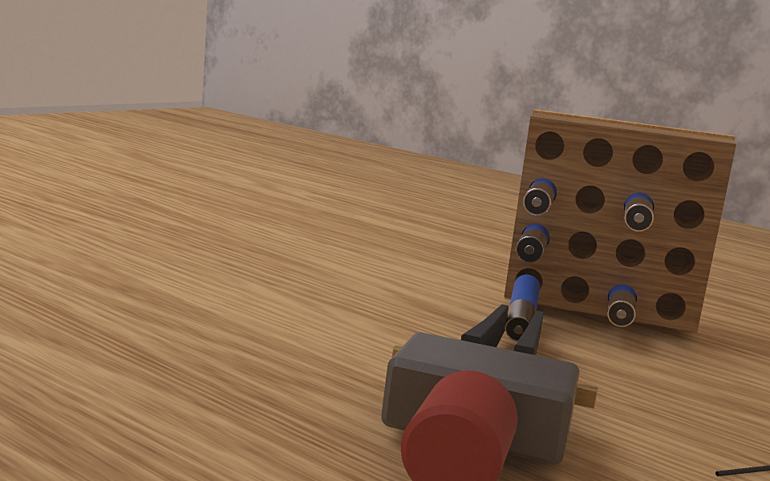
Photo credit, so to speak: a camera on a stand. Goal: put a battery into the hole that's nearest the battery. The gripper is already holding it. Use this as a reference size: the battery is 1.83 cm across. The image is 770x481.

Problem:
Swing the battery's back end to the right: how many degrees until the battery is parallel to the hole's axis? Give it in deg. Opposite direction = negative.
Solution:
-5
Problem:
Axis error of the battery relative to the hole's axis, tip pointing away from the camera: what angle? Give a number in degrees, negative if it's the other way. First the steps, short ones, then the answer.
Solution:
If it were straight, the battery would be seen about 17° from end-on
It's seen about 26° from end-on
Its back end leans 26 - 17 = 9° further from the camera, so its tip points nearer to the camera
Answer: -9
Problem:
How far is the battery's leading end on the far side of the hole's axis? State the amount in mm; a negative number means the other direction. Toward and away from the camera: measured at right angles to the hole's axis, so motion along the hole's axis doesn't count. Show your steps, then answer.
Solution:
Tip at (527, 285), hole at (528, 281)
Gap along the axis ≈ 9.0 mm
Pushed straight in, it lands at (528, 282)
Its miss has a component of 1.1 px further from the camera
Scale that way ≈ 1.32 px/mm
Offset = 1.1 / 1.32 = 0.8 mm
Answer: +0.8
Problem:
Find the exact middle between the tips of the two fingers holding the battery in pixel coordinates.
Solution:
(520, 320)
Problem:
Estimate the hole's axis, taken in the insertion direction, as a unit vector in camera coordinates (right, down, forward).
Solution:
[0.26, -0.22, 0.94]
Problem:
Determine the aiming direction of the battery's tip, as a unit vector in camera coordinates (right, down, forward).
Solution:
[0.23, -0.39, 0.89]
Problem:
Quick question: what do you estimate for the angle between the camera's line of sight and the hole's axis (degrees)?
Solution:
17°
